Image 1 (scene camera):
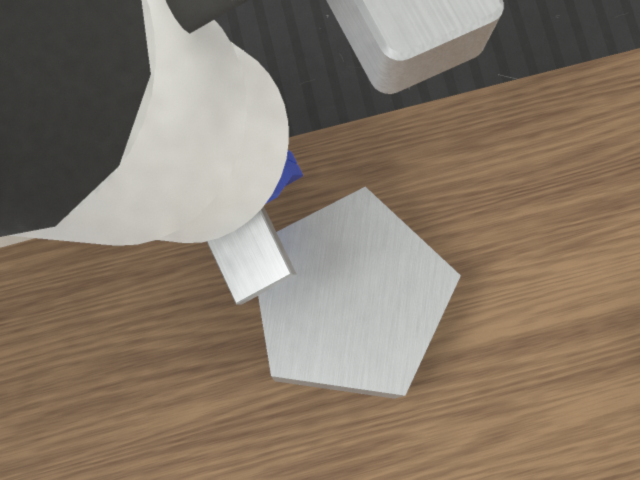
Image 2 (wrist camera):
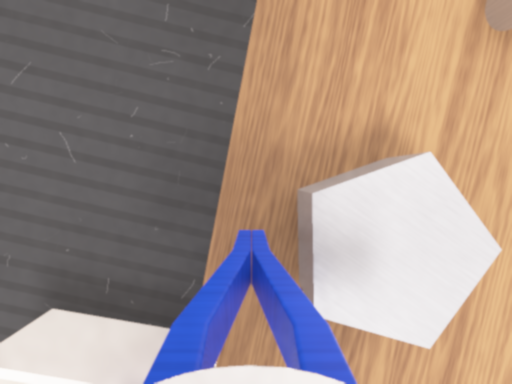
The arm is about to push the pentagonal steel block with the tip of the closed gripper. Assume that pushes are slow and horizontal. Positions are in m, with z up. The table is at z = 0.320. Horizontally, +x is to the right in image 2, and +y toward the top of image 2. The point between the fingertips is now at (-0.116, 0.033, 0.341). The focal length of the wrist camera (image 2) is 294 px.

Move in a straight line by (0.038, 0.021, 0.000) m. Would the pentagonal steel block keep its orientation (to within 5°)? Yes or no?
No
